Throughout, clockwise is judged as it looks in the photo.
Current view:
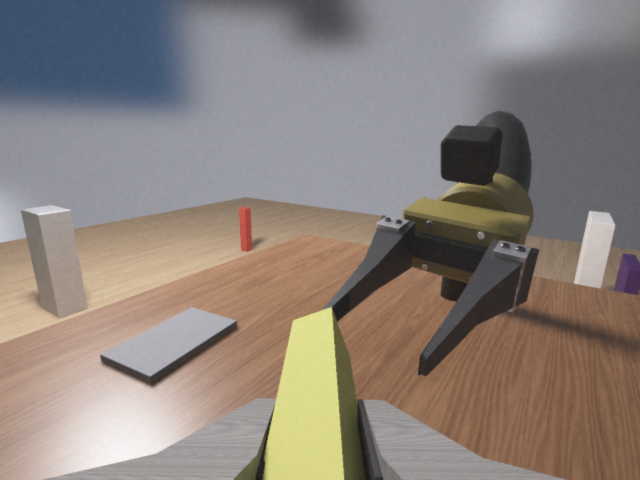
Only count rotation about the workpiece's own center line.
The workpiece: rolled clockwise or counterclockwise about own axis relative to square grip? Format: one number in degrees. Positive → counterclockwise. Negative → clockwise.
+21

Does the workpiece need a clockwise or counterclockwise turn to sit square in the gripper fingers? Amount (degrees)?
Clockwise, 21°
